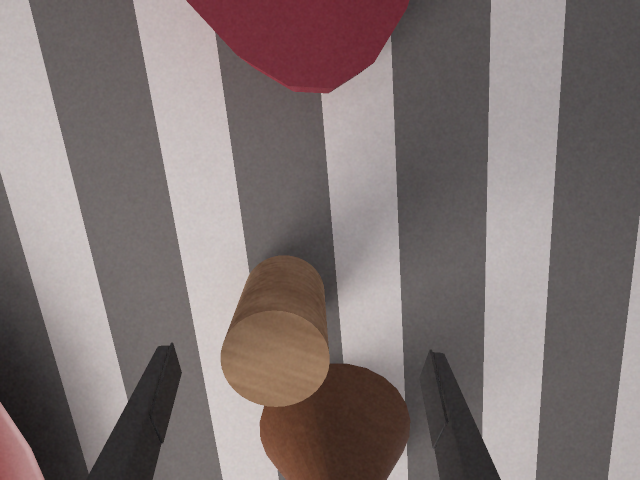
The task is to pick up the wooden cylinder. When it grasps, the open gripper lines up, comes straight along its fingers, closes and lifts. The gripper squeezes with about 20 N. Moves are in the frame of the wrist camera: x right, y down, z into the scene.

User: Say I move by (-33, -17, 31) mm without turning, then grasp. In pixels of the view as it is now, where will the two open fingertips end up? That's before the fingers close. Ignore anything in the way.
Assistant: (111, 287) and (310, 293)

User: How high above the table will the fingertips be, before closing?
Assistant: 15 mm

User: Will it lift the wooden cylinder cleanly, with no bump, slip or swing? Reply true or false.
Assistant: false

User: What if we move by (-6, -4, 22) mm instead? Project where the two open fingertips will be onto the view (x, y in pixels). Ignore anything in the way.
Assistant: (180, 328) and (390, 334)

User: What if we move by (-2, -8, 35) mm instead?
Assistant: (203, 309) and (396, 315)
